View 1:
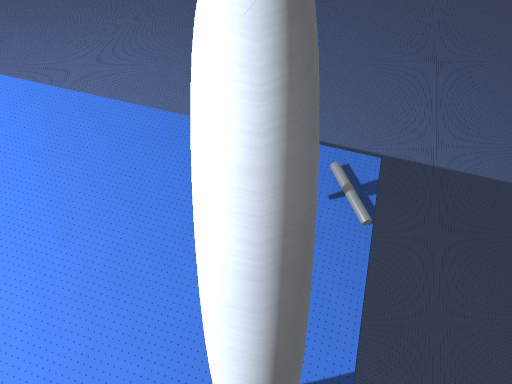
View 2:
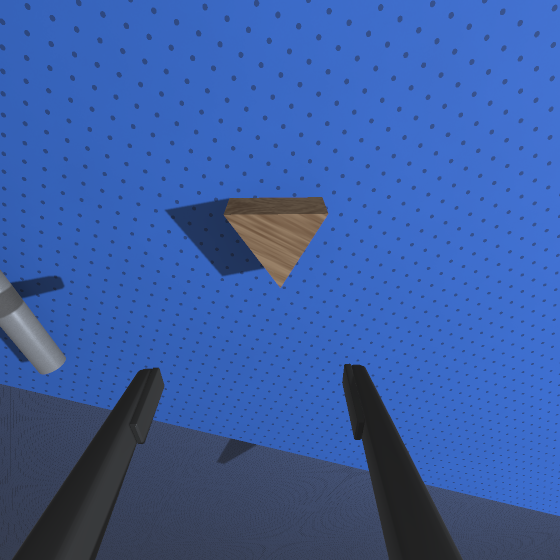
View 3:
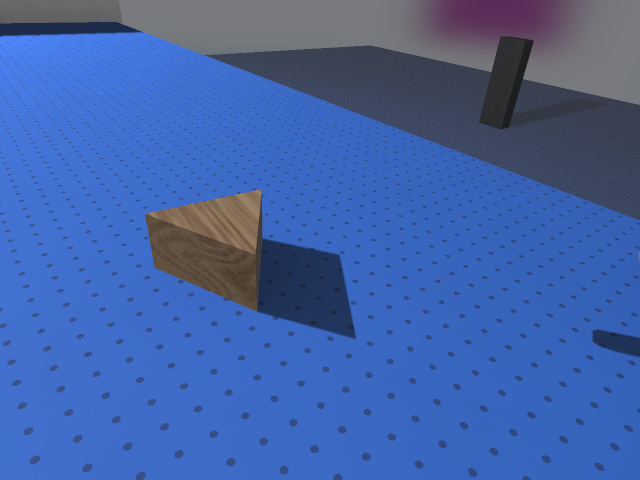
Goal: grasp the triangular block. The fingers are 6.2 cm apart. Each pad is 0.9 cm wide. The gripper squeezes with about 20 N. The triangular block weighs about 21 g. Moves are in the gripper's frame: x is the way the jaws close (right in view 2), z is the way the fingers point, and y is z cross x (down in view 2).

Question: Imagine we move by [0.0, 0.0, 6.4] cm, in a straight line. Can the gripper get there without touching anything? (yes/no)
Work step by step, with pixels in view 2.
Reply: Path of the gripper's tip: [252, 374] to [260, 276]
Height above the table: 11.4 cm to 5.0 cm
Nothing is in the way.
Answer: yes
